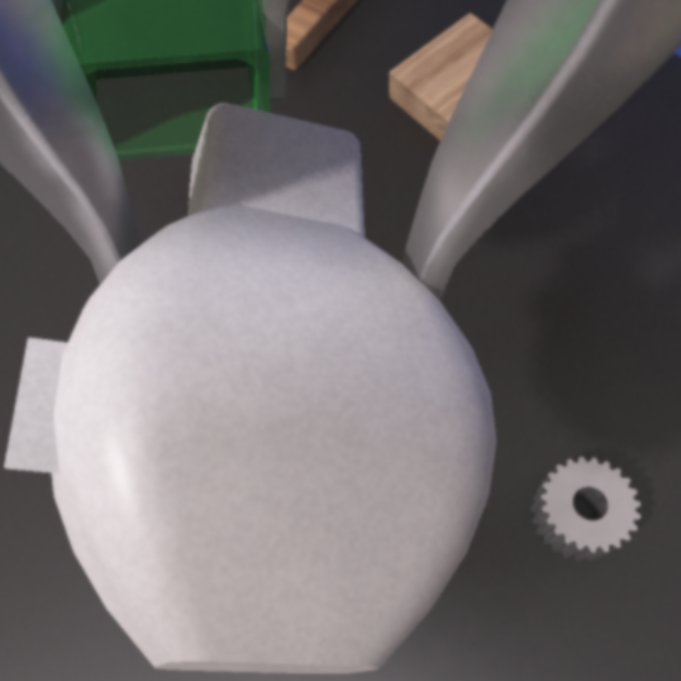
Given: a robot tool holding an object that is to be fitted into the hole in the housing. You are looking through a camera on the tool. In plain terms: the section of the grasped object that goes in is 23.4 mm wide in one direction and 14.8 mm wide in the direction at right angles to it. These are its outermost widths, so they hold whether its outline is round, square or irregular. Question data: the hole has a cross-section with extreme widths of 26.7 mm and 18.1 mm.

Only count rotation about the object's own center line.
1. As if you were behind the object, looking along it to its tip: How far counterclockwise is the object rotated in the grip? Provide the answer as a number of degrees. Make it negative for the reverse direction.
-16.6
